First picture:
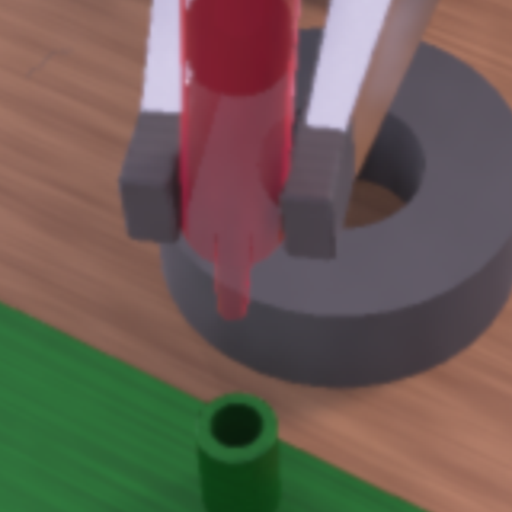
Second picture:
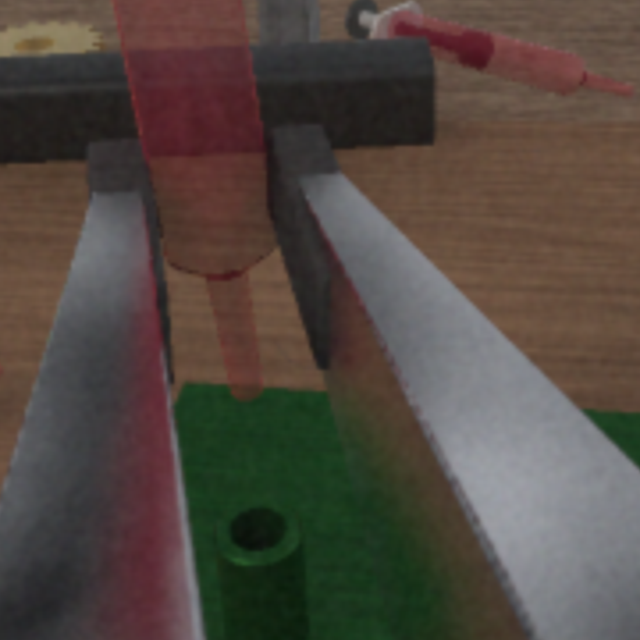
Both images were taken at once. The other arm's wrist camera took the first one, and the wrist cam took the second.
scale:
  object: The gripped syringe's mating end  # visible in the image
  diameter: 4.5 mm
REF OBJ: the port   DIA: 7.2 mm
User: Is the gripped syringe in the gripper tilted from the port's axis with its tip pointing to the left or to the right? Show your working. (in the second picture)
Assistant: Tip at (247, 390)
30 mm back along its center line: (202, 141)
If it were straight, that would be at (225, 146)
The difference has a component of 22.3 px to the left
At about 10.19 px/mm, that's 22.3 / 10.19 = 2.2 mm
Its top leans asin(2.2 / 30) = 4° that way, so its tip points to the right
Final answer: right
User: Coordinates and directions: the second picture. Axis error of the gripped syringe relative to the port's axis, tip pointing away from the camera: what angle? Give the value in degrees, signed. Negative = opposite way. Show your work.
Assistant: If it were straight, the gripped syringe would be seen about 52° from end-on
It's seen about 55° from end-on
Its top leans 55 - 52 = 3° further from the camera, so its tip points nearer to the camera
Final answer: -3
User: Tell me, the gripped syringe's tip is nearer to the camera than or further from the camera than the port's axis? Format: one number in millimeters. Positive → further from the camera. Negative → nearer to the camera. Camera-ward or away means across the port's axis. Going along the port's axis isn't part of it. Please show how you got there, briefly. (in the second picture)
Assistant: The second picture: tip at (247, 390), port at (257, 528)
The first picture: tip at (232, 307), port at (236, 425)
Let g be the gap along the axis, d the offset away from the second picture's camera, and s the offset to the right in the second picture
s ≈ 0.3 mm
In the second picture it looks 14.6 mm out along the axis: 0.71 g + 0.71 d = 14.6
In the first picture it looks 14.4 mm out along the axis: 0.55 g - 0.79 d + 0.28 s = 14.4
Solving: g = 22.8 mm, d = -2.2 mm
Final answer: -2.2
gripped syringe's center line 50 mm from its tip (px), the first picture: (238, 49)
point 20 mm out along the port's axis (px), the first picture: (229, 336)
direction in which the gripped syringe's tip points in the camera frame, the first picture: [-0.09, 0.54, 0.84]
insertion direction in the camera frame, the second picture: [0.04, 0.89, 0.46]
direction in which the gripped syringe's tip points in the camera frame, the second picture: [0.12, 0.90, 0.41]
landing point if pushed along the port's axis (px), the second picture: (261, 542)
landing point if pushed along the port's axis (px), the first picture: (239, 411)
